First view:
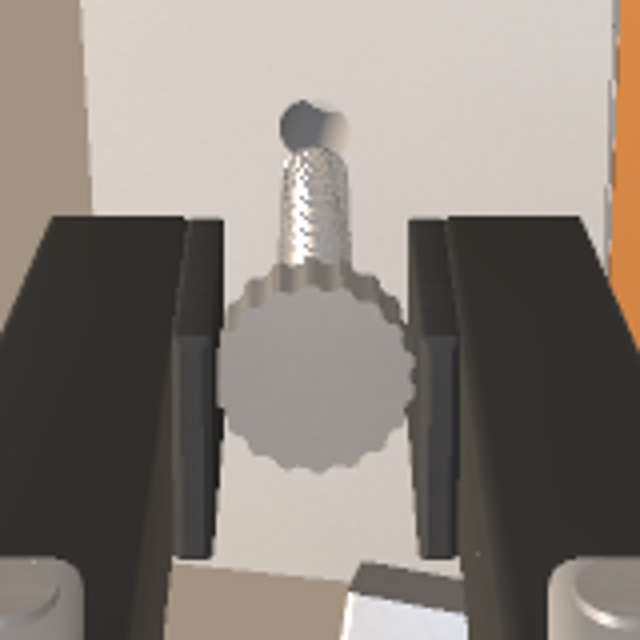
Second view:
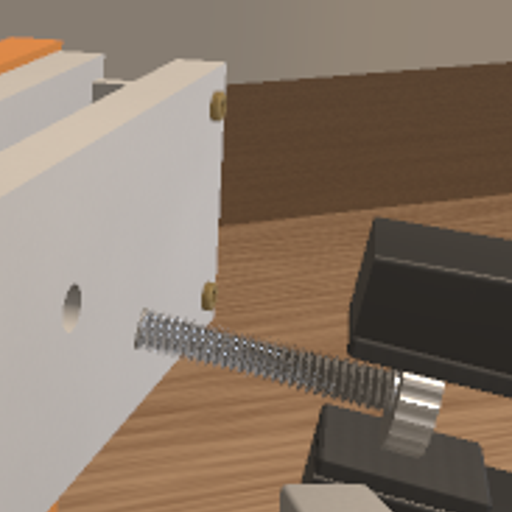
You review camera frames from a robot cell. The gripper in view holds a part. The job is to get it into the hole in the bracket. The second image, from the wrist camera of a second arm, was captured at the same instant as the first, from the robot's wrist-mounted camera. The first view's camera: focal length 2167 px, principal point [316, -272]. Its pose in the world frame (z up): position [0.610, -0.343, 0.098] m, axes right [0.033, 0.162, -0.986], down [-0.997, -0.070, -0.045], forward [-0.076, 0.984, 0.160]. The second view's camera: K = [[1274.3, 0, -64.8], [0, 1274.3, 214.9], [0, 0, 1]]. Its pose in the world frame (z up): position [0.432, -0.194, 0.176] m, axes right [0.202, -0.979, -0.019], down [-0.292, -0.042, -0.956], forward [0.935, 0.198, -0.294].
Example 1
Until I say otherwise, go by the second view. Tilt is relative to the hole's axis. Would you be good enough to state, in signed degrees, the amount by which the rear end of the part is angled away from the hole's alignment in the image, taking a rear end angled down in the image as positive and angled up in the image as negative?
+5°

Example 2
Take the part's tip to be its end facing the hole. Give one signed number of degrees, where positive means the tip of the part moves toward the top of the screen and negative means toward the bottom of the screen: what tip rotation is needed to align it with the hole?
-5

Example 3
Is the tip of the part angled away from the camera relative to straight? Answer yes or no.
no

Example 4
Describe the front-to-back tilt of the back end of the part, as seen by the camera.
Leaning away from the camera

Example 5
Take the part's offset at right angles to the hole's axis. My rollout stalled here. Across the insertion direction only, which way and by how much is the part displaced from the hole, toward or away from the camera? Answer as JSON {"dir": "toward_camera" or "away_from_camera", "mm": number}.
{"dir": "away_from_camera", "mm": 1.3}

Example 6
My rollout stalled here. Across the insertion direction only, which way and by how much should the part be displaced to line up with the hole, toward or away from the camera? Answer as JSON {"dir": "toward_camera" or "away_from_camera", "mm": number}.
{"dir": "toward_camera", "mm": 1.3}
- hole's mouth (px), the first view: [314, 130]
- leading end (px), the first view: [315, 176]
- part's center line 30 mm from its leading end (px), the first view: [314, 369]
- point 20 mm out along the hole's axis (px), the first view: [266, 283]
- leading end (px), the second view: [139, 327]
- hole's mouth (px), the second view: [72, 308]
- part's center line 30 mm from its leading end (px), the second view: [418, 399]
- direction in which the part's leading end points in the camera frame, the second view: [-0.94, -0.23, 0.25]
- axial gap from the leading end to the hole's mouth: 7.7 mm
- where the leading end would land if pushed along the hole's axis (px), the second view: [74, 316]
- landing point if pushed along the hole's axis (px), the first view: [331, 122]

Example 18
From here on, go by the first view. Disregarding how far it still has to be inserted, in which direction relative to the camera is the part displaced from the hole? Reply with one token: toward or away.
toward
